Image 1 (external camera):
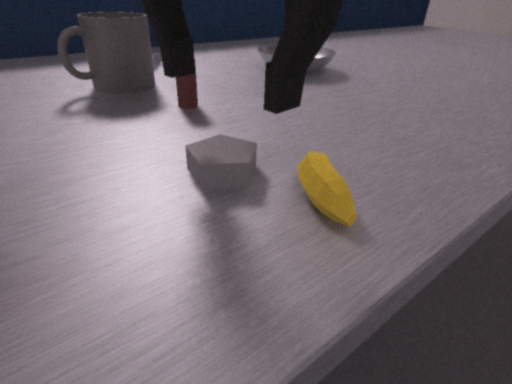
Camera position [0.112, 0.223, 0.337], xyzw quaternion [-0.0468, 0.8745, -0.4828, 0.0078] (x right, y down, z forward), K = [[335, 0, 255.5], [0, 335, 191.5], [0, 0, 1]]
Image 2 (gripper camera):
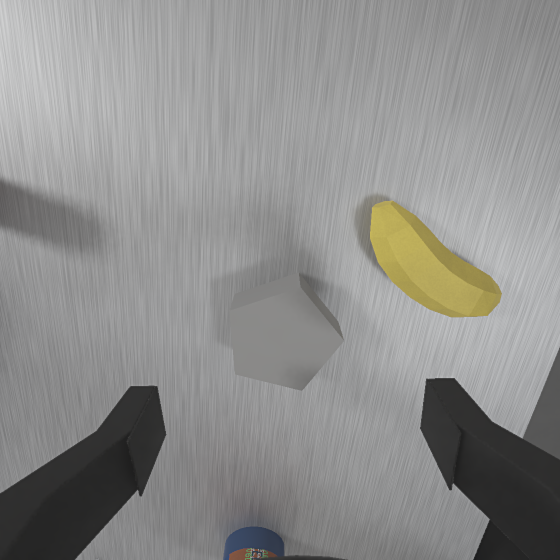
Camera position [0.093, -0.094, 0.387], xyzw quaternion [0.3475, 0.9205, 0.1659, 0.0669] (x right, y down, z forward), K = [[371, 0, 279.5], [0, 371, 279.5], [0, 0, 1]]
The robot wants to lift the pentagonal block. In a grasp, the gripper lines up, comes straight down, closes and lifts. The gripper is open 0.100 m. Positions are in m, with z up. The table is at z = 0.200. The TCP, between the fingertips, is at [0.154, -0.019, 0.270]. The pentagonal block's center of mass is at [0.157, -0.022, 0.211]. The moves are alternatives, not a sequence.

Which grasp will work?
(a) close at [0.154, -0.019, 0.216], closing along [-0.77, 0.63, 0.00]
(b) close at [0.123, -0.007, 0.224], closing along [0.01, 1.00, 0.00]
(a)

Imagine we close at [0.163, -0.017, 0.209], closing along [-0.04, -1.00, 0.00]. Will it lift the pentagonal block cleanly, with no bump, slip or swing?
Yes

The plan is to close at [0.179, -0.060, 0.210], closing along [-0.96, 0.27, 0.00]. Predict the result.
A finger hits the pentagonal block on the way in.

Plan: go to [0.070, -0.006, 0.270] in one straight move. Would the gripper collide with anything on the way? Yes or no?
No

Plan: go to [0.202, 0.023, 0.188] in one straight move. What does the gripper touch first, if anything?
The table

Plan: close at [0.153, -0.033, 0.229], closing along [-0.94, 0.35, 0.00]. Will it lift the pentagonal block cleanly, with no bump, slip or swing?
No
